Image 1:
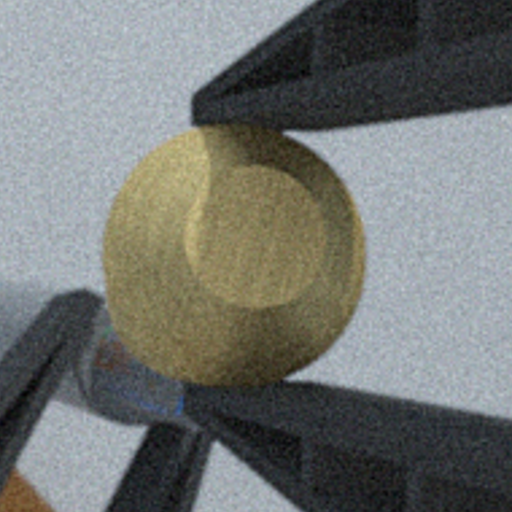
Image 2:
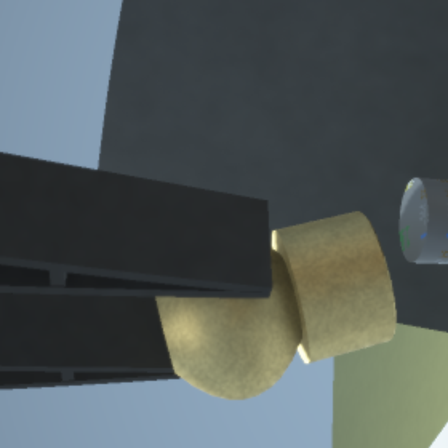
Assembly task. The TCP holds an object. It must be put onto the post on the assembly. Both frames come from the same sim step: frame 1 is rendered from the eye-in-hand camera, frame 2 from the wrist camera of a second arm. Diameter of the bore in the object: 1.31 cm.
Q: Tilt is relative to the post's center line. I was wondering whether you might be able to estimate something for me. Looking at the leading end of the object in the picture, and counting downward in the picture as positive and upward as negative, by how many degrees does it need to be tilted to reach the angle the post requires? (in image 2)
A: +15°
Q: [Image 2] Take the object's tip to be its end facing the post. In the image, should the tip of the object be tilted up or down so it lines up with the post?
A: down
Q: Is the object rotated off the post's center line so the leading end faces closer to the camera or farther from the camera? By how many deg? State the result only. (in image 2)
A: Closer, 3 degrees
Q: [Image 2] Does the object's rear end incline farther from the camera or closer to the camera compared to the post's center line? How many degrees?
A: Farther, 3 degrees
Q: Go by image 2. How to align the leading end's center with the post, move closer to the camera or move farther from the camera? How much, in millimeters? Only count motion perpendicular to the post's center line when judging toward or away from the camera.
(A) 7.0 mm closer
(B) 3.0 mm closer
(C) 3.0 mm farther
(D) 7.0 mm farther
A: A
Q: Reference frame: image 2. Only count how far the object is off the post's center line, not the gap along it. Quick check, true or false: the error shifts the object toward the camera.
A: False
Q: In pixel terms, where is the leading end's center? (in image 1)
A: [196, 290]
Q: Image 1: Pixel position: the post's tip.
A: [216, 378]
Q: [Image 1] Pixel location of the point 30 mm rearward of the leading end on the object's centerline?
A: [247, 243]
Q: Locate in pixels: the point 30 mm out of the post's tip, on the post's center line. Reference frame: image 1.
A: [330, 405]
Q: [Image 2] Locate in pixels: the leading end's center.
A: [373, 276]
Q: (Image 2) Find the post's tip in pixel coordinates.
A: [412, 220]
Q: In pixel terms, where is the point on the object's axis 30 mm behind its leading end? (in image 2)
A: [188, 323]
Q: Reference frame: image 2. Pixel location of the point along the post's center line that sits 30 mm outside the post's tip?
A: [215, 208]
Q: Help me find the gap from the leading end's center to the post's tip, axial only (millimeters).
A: 3.7 mm
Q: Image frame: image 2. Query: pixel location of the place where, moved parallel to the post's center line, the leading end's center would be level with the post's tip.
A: [396, 276]
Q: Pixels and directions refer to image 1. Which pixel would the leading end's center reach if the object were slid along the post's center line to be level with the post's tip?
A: [184, 289]
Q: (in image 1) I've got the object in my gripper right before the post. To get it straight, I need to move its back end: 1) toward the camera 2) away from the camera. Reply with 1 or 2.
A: 2
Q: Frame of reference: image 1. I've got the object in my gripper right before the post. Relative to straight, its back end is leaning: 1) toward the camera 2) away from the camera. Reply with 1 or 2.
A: 1
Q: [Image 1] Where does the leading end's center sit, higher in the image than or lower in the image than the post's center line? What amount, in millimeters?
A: Higher, 9.7 mm
